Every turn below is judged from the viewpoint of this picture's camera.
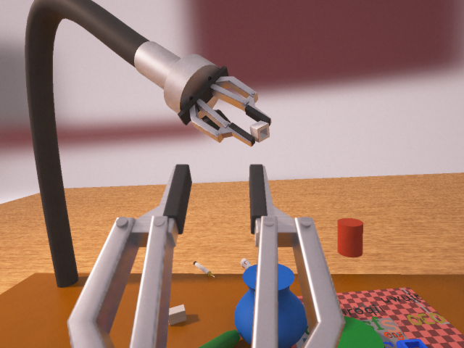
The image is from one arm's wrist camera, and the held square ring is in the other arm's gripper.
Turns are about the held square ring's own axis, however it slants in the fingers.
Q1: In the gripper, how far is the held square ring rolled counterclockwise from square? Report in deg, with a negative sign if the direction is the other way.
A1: -24
